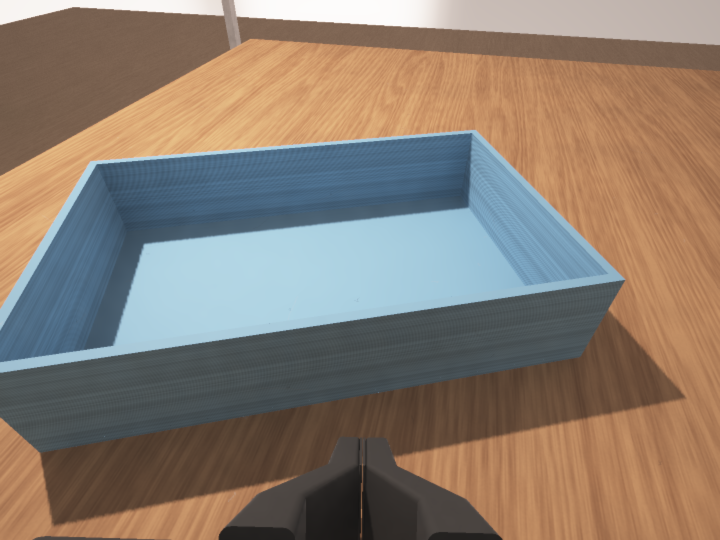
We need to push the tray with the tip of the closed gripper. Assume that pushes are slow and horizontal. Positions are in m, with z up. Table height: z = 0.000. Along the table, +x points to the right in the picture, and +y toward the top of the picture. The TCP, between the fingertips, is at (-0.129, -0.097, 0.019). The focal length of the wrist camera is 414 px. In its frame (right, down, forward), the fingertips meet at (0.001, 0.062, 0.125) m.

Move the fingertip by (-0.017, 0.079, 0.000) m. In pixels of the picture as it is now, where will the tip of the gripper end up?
(322, 290)

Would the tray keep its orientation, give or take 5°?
Yes

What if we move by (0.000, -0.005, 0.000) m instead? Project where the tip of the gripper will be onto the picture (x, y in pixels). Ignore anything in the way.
(362, 493)

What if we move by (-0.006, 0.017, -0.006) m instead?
(344, 429)

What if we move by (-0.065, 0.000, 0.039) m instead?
(88, 404)

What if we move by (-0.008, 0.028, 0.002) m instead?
(339, 391)
